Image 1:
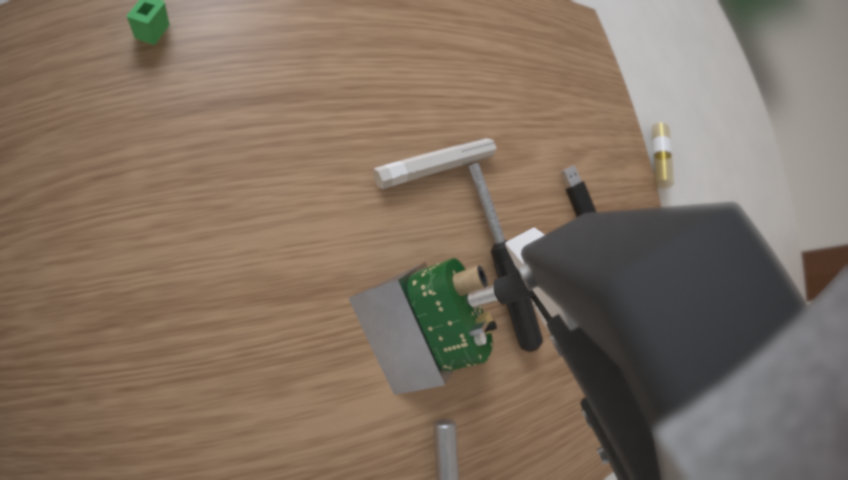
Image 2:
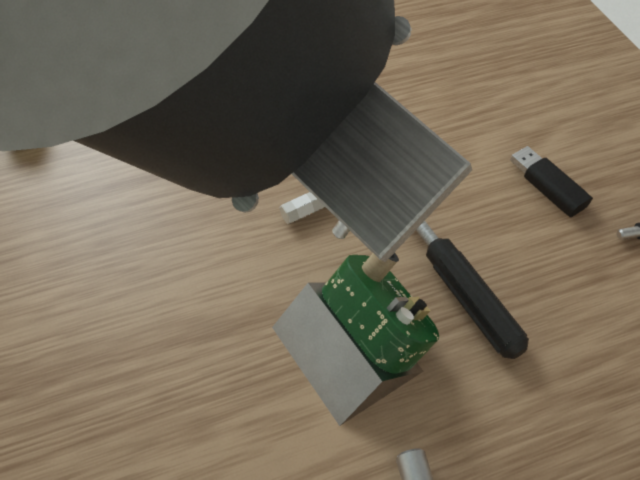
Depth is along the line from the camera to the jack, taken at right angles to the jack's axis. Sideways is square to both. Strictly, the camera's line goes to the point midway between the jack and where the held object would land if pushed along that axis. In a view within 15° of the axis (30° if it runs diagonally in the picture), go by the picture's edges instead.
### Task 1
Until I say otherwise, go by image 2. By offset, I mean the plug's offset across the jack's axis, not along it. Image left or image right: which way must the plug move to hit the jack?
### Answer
Image right

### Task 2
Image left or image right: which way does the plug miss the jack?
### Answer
Image left

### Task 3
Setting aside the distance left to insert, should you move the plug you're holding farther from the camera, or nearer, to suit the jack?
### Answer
Farther

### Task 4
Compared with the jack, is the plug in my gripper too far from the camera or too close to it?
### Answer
It's too close to the camera.
